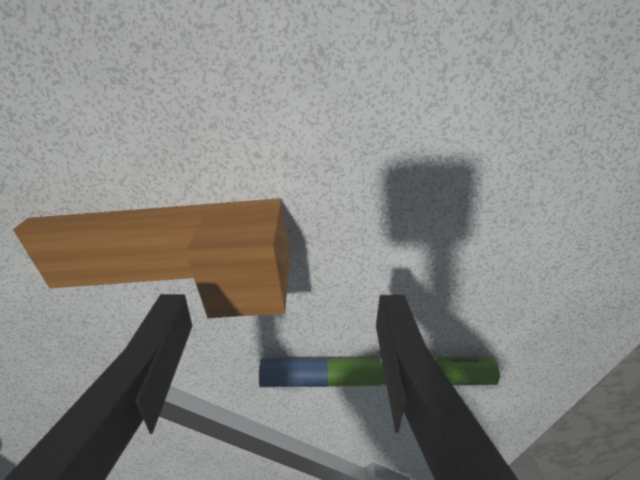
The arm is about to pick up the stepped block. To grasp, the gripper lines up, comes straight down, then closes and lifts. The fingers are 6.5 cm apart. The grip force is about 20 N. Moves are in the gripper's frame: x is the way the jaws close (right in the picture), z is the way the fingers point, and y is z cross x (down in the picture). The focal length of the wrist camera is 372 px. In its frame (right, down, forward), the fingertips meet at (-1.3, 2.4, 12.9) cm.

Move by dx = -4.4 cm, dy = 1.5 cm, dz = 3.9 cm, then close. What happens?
A finger hits the stepped block on the way in.
